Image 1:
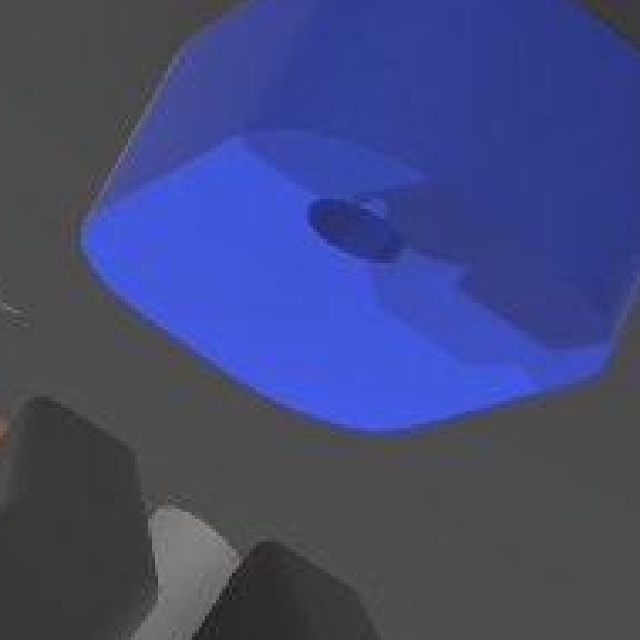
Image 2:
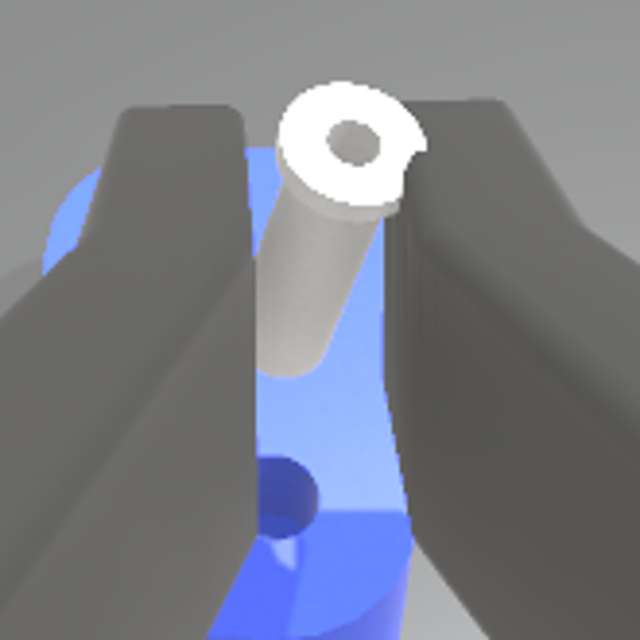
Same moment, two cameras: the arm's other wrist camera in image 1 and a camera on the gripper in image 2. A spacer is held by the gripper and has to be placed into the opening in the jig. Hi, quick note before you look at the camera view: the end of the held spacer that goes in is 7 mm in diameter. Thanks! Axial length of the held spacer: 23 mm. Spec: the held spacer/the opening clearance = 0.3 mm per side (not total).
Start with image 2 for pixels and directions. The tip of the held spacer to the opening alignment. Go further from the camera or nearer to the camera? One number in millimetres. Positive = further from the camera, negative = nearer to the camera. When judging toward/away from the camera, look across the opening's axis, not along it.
1
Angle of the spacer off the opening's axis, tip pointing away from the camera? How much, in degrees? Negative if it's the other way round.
-2
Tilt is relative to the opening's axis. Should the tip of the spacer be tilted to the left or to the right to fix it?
The tip should be tilted to the right.
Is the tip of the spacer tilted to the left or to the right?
The tip is tilted to the left.
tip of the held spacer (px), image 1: (199, 541)
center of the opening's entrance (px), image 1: (355, 231)
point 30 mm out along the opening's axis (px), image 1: (171, 593)
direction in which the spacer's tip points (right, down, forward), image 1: [0.62, -0.73, 0.30]
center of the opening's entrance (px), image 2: (272, 497)
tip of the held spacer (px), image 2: (279, 335)
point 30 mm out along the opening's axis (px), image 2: (278, 297)
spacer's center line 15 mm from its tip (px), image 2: (325, 216)
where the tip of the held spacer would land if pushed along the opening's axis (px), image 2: (273, 505)
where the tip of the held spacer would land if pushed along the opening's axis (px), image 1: (359, 228)
